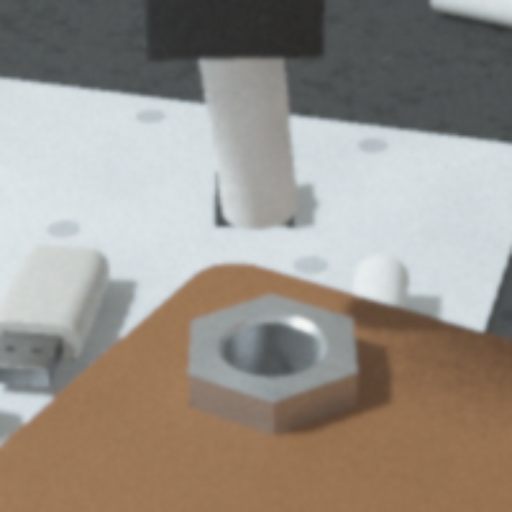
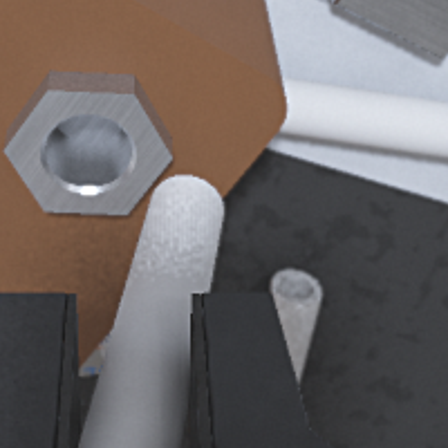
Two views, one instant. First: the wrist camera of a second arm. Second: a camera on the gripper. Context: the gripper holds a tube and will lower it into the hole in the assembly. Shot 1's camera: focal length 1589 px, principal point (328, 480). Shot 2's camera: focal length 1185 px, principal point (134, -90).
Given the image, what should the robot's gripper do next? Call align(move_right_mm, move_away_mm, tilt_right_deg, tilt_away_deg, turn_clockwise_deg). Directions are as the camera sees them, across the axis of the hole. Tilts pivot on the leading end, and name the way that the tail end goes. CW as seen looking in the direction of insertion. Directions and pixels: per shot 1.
align(1.4, -15.7, 5, 10, 0)
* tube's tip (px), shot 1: (260, 205)
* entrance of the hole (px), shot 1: (272, 345)
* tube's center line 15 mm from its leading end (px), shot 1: (249, 123)
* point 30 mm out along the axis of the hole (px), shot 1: (269, 162)
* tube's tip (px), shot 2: (187, 207)
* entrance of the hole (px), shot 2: (88, 154)
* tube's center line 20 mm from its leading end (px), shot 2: (167, 287)
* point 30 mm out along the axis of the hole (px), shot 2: (80, 280)
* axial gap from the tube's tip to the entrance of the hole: 14.7 mm
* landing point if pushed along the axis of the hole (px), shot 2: (183, 151)
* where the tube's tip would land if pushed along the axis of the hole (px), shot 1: (262, 288)
